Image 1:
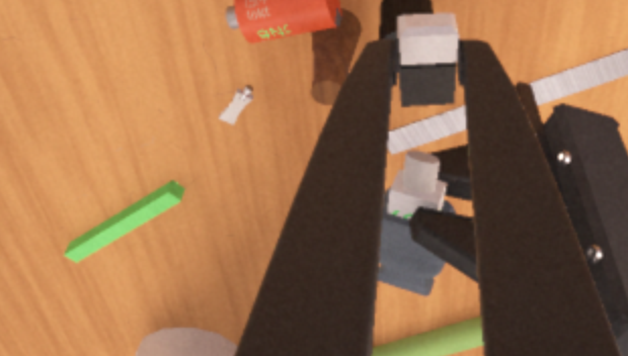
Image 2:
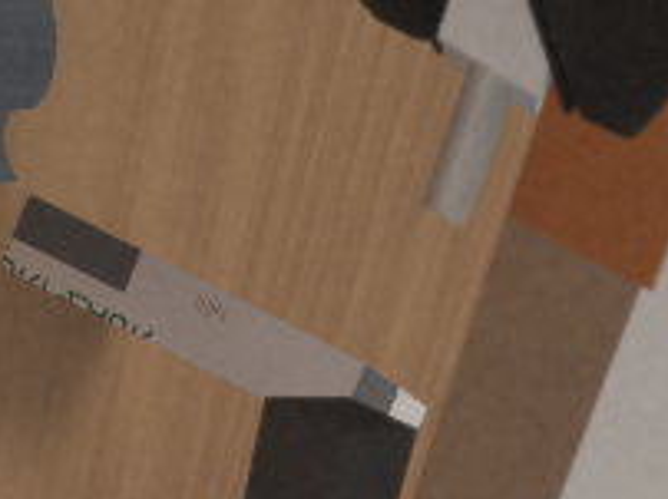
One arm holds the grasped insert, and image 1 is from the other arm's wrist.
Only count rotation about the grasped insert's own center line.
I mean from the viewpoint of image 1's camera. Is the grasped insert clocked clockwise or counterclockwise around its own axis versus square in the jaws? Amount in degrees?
22° clockwise

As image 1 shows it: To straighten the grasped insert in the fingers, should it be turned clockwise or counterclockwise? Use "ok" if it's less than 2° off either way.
Counterclockwise

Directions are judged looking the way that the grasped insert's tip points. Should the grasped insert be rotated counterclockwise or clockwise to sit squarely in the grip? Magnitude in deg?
22° clockwise
